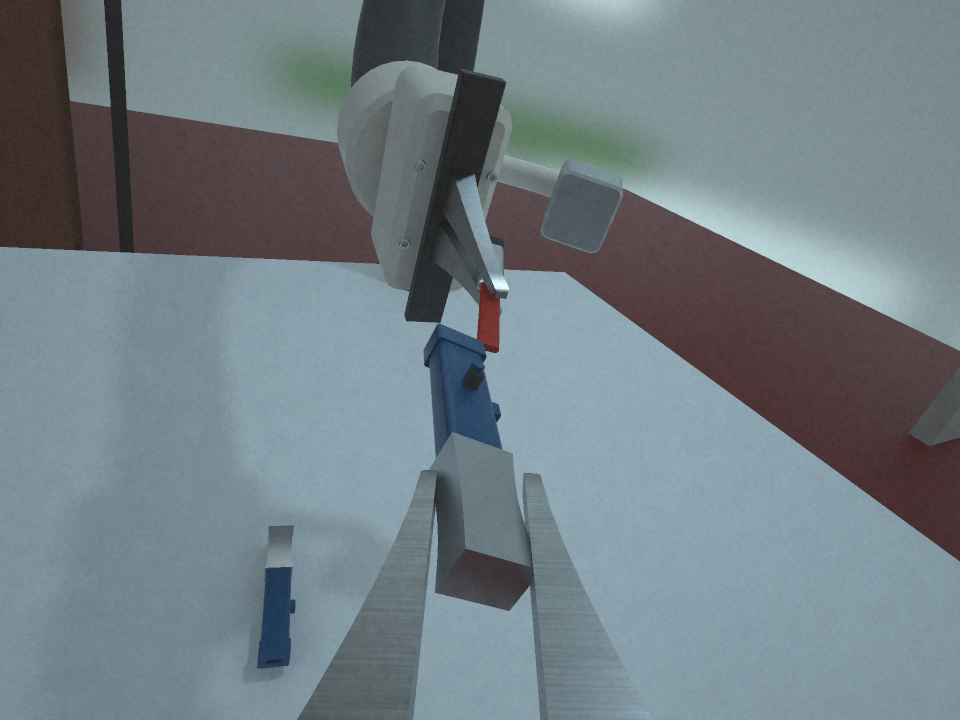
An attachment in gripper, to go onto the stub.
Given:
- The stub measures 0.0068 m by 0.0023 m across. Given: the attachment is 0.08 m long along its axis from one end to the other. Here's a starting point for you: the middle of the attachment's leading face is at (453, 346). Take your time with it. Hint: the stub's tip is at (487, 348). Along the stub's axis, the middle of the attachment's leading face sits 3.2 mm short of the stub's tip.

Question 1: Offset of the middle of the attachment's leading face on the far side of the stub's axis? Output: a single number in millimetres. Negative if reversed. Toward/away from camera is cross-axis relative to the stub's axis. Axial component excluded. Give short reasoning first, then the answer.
Leading end at (453, 346), stub at (487, 348)
Gap along the axis ≈ 3.2 mm
Pushed straight on, it lands at (454, 340)
Its miss has a component of 4.9 px to the near side
Scale that way ≈ 2.87 px/mm
Offset = 4.9 / 2.87 = 1.7 mm
So: -1.7
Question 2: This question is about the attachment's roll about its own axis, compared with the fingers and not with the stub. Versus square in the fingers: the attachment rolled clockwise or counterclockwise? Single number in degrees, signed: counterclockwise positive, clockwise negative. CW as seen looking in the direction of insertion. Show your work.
Across its leading end, its midline runs from (430, 336) to (475, 355)
Square in the fingers, that would run from (427, 347) to (478, 345)
So it's rolled about 26° clockwise
So: -26
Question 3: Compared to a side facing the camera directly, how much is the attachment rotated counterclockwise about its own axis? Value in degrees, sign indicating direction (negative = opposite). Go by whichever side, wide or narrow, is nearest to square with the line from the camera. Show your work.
Across its leading end, its midline runs from (430, 336) to (475, 355)
Square to the camera, that would run from (427, 350) to (478, 342)
So it's rolled about 34° clockwise
So: -34
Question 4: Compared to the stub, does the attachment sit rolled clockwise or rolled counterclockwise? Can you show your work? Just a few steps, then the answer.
Across its leading end, its midline runs from (430, 336) to (475, 355)
Matched to the stub, that would run from (428, 342) to (478, 350)
So it's rolled about 14° clockwise
So: Clockwise
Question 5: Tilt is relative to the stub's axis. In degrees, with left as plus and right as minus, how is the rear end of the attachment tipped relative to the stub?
-8°
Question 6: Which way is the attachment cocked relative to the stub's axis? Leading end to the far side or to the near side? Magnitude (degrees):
Far side, 6°
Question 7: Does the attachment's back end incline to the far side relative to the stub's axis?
No
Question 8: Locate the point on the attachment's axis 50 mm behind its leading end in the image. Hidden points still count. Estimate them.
(470, 462)
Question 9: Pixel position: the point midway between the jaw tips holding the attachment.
(480, 479)
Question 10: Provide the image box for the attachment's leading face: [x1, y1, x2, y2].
[422, 322, 484, 369]
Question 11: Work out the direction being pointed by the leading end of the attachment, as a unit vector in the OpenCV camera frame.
[-0.11, -0.50, 0.86]
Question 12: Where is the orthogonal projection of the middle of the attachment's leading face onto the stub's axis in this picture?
(487, 354)
